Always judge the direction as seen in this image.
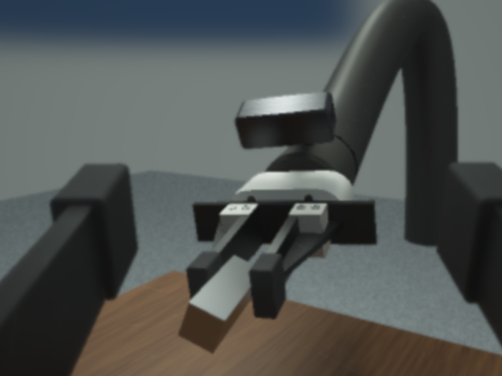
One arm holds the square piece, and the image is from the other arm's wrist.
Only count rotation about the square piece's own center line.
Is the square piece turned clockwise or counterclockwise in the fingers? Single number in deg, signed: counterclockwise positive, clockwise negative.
-24.9
